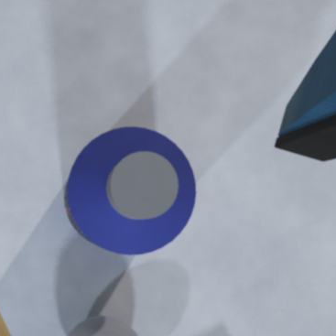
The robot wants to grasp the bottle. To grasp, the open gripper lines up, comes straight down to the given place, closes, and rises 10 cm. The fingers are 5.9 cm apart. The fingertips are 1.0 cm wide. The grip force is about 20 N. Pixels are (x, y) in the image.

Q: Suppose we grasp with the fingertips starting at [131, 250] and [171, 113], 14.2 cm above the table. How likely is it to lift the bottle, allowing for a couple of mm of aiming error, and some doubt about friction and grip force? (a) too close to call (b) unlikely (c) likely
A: a
